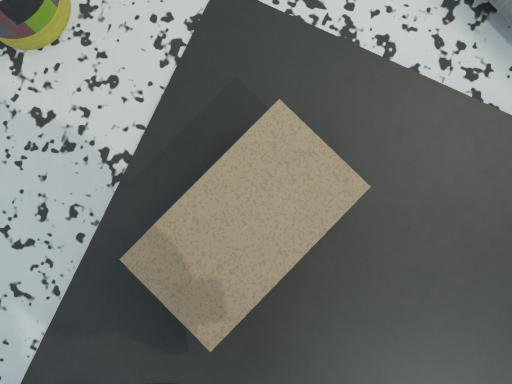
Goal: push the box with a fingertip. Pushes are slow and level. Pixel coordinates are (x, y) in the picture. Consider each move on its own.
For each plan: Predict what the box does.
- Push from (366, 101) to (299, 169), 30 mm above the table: It slides along with almost no turn.
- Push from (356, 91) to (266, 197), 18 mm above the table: It slides along with almost no turn.
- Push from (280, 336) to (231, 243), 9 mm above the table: It slides, and turns clockwise by about 35° (seen from above).
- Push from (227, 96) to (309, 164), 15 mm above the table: It slides, and turns clockwise by about 30° (seen from above).
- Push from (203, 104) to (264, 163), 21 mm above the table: It slides, and turns clockwise by about 20° (seen from above).
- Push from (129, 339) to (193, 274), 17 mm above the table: It slides along with almost no turn.
